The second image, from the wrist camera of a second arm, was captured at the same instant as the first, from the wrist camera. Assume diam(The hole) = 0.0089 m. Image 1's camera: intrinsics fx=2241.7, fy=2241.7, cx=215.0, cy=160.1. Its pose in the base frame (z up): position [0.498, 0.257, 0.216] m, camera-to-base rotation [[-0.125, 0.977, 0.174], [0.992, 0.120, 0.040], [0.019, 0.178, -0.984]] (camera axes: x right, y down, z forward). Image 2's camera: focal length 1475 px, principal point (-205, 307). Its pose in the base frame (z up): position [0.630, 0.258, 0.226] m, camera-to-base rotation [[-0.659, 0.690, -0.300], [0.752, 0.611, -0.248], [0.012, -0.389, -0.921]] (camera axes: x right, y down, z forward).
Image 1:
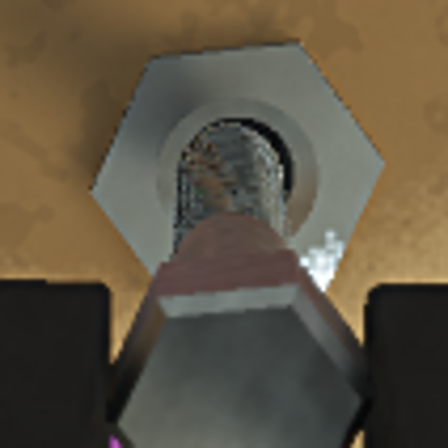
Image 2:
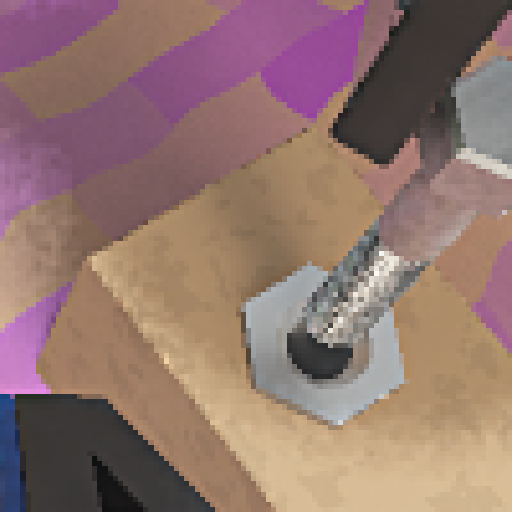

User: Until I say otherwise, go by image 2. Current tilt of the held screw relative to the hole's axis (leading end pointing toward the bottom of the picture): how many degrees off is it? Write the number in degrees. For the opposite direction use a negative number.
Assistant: -2
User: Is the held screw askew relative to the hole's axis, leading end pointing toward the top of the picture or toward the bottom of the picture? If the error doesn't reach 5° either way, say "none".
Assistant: none
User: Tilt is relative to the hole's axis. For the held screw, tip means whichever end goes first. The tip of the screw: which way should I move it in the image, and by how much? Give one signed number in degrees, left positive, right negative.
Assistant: 2°
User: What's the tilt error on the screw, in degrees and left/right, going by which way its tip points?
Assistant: 2° right
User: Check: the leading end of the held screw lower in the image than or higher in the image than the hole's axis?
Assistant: higher
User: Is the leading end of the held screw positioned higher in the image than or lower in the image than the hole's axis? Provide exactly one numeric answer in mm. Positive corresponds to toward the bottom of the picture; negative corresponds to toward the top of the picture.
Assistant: -1.5
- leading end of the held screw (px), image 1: (228, 174)
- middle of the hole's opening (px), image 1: (237, 178)
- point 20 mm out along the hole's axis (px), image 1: (246, 232)
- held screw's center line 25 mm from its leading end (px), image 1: (232, 261)
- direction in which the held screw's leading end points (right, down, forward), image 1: [0.00, -0.22, 0.98]
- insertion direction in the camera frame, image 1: [-0.02, -0.18, 0.98]
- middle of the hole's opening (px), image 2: (323, 342)
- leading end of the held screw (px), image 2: (334, 318)
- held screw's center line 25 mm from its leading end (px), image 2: (404, 240)
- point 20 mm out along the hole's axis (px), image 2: (381, 281)
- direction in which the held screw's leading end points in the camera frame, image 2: [0.02, 0.36, 0.93]
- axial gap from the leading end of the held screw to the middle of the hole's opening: 4.7 mm
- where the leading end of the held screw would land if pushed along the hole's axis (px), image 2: (322, 332)
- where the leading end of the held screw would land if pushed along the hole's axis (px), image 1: (227, 162)
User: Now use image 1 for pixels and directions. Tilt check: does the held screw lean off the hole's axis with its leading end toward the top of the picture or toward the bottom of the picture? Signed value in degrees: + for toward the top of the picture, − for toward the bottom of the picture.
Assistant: +2
